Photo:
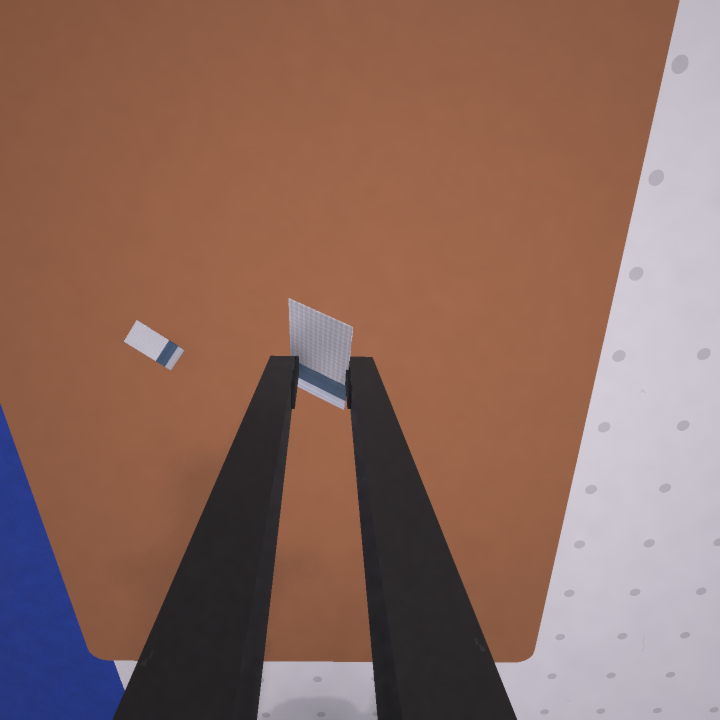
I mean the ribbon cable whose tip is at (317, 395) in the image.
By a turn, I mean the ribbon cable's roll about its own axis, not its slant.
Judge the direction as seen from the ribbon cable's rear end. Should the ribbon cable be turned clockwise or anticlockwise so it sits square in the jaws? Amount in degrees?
Anticlockwise, 31.3 deg
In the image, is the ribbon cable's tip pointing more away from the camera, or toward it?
Away
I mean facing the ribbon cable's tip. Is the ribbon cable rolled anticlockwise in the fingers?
Yes
